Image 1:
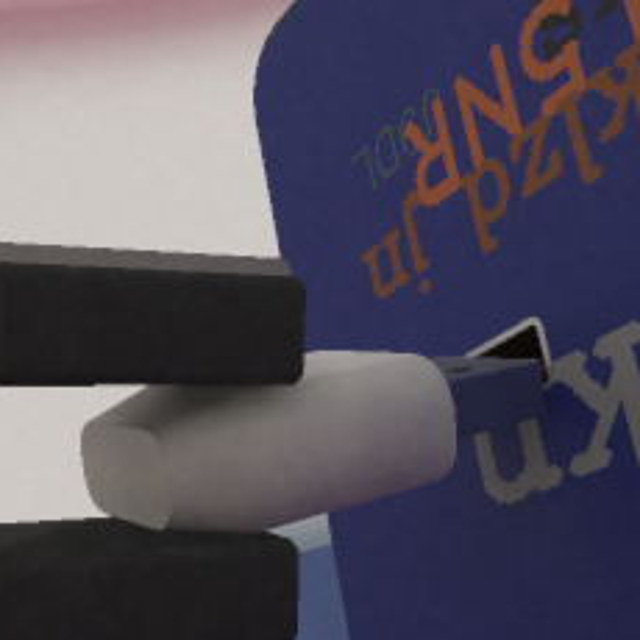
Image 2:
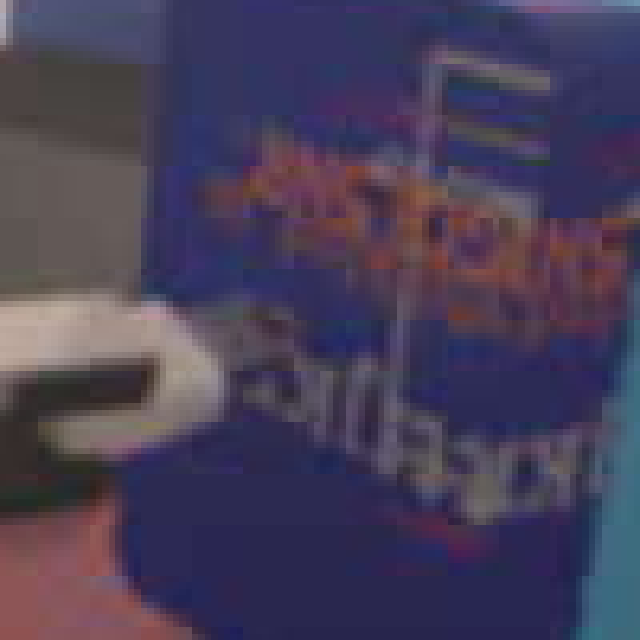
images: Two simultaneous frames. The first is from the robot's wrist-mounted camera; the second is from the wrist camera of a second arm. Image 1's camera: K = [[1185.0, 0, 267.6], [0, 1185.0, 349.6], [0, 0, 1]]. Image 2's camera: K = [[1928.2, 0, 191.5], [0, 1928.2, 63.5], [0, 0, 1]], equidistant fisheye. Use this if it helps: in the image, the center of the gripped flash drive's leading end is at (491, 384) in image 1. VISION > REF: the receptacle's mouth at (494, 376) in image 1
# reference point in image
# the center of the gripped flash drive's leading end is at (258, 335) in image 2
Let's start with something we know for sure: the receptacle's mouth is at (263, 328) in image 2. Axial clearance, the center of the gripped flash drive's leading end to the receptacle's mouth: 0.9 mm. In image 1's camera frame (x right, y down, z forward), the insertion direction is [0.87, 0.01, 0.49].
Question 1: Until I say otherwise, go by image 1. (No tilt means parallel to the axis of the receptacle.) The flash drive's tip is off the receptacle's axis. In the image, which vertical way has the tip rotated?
Up
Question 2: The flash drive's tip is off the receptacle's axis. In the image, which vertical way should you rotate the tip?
Down
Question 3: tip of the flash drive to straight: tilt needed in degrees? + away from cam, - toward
-4°
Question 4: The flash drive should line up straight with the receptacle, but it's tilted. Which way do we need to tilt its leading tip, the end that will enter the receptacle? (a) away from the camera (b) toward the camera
b
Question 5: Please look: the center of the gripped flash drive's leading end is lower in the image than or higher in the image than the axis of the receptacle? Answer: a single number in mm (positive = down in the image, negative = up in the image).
1
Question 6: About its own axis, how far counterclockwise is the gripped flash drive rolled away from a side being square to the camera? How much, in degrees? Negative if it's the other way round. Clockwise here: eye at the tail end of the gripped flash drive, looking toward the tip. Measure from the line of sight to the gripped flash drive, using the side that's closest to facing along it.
-12
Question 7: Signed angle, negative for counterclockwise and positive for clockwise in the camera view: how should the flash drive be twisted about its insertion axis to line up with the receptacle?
-22°
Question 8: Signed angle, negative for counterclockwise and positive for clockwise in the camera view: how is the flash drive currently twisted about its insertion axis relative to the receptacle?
22°
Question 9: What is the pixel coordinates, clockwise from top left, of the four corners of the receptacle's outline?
(445, 373), (536, 322), (550, 380), (457, 426)
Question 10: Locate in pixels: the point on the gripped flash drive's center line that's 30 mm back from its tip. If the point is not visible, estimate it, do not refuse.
(177, 460)
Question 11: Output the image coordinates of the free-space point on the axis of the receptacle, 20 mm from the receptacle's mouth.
(288, 376)
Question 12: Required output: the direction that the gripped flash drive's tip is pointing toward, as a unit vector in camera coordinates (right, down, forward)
[0.82, -0.16, 0.54]
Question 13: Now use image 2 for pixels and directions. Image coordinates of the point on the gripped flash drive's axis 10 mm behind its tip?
(198, 355)
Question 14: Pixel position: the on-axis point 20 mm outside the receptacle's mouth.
(140, 342)
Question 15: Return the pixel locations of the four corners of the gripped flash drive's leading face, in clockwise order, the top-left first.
(236, 295), (288, 350), (281, 375), (230, 320)
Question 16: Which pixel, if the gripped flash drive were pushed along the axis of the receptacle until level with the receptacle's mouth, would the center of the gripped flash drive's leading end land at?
(264, 334)
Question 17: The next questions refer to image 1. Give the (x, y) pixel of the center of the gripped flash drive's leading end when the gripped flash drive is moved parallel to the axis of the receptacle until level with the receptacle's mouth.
(499, 383)
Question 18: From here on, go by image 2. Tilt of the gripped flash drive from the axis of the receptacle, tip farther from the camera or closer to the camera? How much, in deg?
closer, 4°
